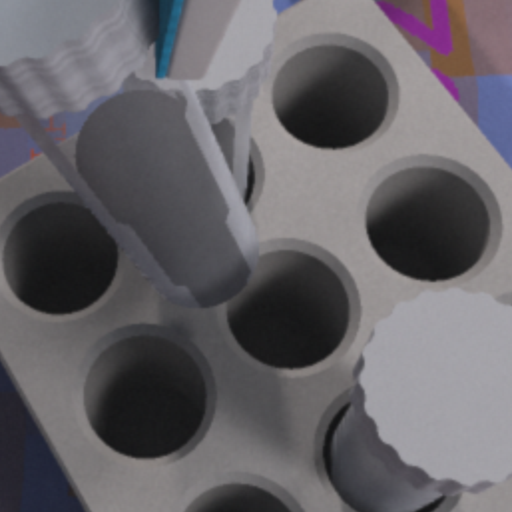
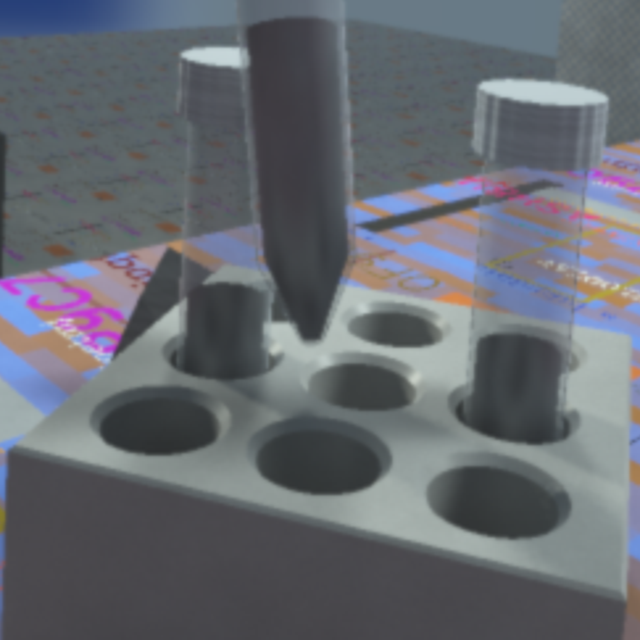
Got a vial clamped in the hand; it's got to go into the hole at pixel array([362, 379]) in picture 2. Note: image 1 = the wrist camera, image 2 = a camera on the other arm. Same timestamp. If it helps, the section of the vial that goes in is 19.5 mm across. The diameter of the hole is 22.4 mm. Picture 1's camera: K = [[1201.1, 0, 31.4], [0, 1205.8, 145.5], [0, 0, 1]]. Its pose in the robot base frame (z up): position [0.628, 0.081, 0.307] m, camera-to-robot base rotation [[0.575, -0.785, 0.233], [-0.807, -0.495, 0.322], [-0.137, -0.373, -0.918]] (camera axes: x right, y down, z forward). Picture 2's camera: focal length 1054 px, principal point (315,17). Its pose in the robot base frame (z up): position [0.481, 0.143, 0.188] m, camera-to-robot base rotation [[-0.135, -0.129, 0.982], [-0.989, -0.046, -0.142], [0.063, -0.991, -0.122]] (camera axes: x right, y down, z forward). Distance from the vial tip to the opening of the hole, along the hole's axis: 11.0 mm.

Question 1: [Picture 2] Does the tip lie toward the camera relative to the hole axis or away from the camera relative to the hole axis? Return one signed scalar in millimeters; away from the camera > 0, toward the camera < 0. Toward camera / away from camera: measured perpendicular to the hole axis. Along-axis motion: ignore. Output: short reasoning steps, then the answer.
Picture 2: tip at (311,339), hole at (362,379)
Picture 1: tip at (216,278), hole at (287,306)
Let g be the gap along the axis, d the offset away from picture 2's camera, and s the offset to the right in picture 2
s ≈ -10.7 mm
In picture 2 it looks 6.6 mm out along the axis: 0.9 g + 0.43 d + 0.01 s = 6.6
In picture 1 it looks 1.6 mm out along the axis: 0.26 g + 0.84 d - 0.47 s = 1.6
Solving: g = 11.0 mm, d = -7.5 mm
Answer: -7.5
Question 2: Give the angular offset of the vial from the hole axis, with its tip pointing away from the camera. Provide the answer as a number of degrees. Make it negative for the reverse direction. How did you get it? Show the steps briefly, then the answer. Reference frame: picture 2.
If it were straight, the vial would be seen about 66° from end-on
It's seen about 60° from end-on
Its upper end leans 66 - 60 = 6° toward the camera, so its tip points away from the camera
Answer: 6
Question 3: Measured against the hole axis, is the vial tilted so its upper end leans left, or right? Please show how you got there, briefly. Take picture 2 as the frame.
Tip at (311,339)
50 mm back along its center line: (296,98)
If it were straight, that would be at (328,91)
The difference has a component of 30.4 px left
At about 5.28 px/mm, that's 30.4 / 5.28 = 5.8 mm
Its upper end leans asin(5.8 / 50) = 7° that way, so its tip points right
Answer: left
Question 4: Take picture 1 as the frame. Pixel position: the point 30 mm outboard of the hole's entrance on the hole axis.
(298,258)
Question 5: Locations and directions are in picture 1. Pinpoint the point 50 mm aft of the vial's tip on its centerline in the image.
(158,183)
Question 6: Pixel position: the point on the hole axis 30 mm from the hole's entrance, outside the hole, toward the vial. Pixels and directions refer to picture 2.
(372,238)
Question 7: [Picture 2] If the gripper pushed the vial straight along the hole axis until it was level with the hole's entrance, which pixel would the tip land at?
(308,392)
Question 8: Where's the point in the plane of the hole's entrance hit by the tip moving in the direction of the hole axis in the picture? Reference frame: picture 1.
(216,294)
